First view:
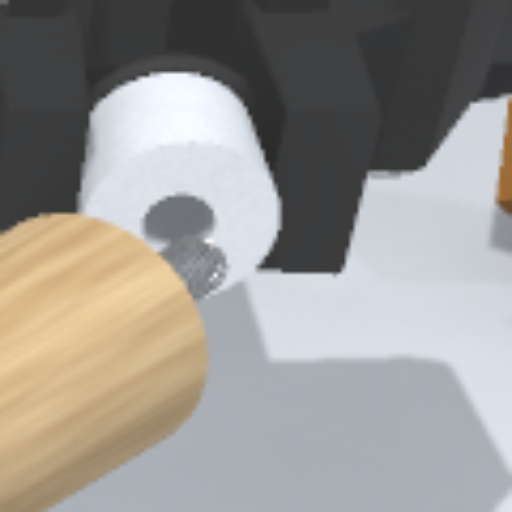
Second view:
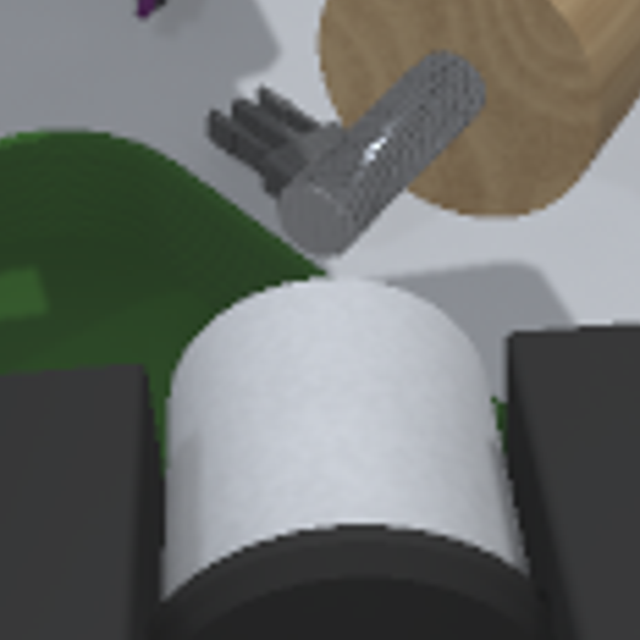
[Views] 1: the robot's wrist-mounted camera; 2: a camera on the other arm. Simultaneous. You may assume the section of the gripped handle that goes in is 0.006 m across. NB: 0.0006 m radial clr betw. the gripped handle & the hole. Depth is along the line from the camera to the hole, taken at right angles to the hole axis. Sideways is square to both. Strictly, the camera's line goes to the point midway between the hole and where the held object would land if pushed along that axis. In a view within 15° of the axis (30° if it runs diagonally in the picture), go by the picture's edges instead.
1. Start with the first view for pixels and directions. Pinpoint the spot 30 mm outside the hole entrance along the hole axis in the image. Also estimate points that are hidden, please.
(209, 370)
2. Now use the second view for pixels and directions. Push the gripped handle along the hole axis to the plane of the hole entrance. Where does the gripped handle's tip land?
(323, 365)
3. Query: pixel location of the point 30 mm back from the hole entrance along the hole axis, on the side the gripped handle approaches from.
(306, 152)
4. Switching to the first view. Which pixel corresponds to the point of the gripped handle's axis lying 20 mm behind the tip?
(78, 336)
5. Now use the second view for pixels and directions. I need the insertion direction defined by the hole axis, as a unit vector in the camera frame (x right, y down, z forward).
[-0.01, 0.56, -0.83]
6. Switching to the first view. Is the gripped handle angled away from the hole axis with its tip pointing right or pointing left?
Right
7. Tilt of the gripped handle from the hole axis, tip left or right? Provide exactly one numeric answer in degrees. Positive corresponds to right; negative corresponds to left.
32
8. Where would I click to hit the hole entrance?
(178, 224)
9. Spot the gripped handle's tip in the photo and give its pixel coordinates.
(198, 262)
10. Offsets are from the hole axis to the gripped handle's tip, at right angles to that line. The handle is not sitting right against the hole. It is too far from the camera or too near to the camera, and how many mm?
Too near to the camera, by 3.1 mm.
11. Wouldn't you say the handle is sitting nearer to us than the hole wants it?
Yes
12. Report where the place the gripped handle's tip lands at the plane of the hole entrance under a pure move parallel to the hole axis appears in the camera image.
(183, 196)
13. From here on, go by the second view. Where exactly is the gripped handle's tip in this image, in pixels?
(311, 222)
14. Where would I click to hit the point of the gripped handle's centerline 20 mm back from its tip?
(454, 82)
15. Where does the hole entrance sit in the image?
(328, 408)
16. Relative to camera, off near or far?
Near
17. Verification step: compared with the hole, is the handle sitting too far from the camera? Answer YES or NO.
NO
